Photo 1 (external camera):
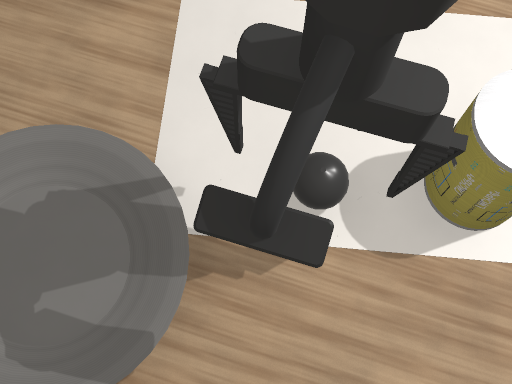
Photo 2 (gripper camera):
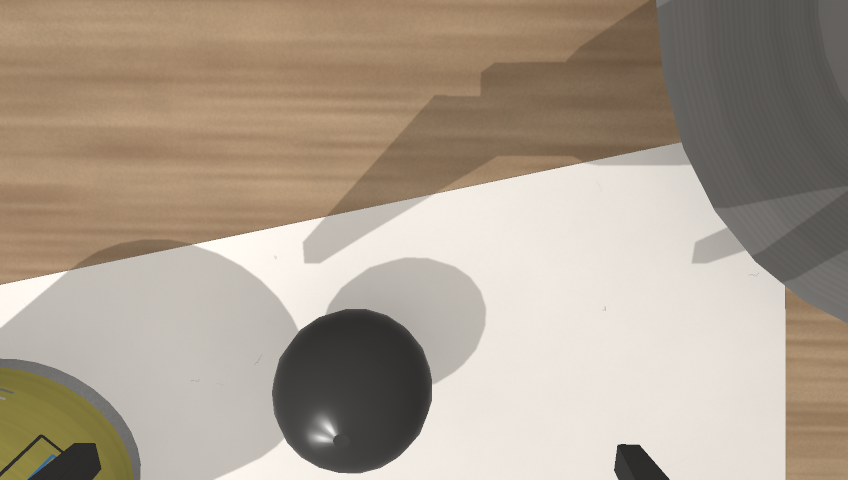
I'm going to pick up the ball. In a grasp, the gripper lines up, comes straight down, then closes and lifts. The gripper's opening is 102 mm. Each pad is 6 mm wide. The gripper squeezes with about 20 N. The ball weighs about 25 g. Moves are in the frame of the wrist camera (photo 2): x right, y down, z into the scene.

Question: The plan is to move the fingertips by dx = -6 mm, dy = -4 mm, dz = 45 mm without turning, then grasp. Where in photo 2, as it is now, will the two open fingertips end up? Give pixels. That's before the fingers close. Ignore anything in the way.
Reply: (175, 377) and (533, 377)

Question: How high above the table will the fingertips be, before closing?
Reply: 16 mm

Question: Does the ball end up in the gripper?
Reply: Yes.
